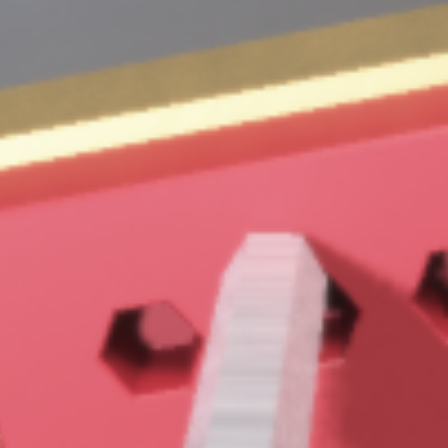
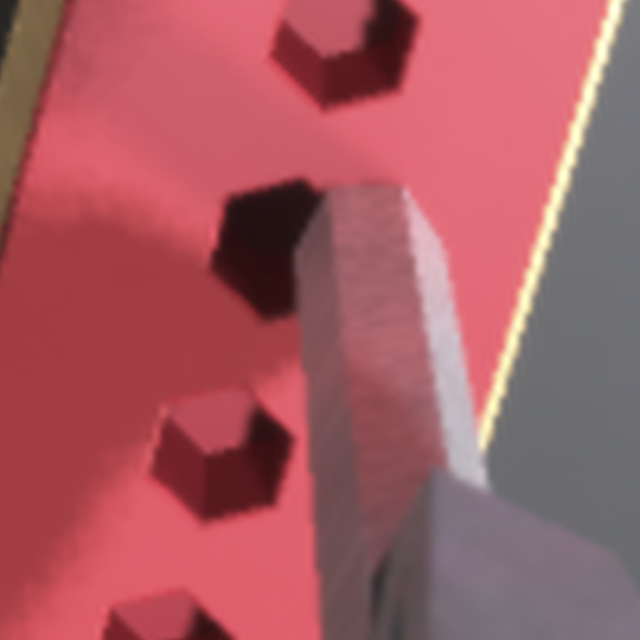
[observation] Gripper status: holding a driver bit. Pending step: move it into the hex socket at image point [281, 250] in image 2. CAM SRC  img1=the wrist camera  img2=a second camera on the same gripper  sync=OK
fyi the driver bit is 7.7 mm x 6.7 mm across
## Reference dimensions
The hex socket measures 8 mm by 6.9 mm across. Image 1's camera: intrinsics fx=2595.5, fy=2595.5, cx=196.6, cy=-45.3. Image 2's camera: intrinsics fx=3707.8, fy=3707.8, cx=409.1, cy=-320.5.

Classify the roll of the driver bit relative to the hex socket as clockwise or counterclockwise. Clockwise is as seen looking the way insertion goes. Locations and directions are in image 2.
Clockwise

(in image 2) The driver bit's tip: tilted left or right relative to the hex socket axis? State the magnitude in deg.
2° left

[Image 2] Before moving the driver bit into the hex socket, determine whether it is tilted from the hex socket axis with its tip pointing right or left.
Left

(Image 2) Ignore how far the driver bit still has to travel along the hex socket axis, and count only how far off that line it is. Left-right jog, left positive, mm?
4.5 mm

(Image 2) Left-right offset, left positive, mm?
-4.5 mm

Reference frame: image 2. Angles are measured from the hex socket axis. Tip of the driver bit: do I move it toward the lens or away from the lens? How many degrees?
Toward the lens, 2°
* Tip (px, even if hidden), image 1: [275, 274]
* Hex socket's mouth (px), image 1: [307, 322]
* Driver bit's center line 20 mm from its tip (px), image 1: [258, 375]
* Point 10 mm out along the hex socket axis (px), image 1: [308, 373]
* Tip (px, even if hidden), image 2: [367, 244]
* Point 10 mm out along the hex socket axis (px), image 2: [278, 320]
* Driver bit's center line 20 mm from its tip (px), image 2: [384, 376]
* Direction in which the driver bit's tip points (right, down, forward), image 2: [-0.05, -0.16, 0.99]
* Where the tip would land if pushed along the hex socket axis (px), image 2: [367, 242]
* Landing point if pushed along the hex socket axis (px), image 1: [275, 273]

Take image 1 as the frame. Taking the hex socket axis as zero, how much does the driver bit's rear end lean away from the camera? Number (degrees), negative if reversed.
0
